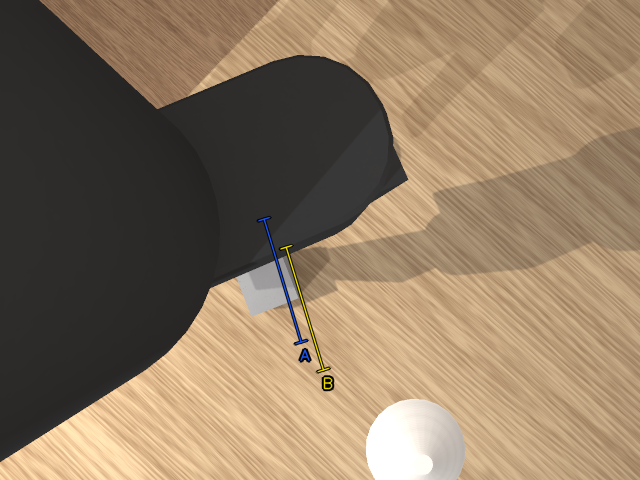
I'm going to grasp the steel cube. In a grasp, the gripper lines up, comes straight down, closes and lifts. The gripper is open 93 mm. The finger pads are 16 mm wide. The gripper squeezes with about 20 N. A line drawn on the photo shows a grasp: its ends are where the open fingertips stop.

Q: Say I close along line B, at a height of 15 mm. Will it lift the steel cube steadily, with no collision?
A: No

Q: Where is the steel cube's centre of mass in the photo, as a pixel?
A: (269, 282)
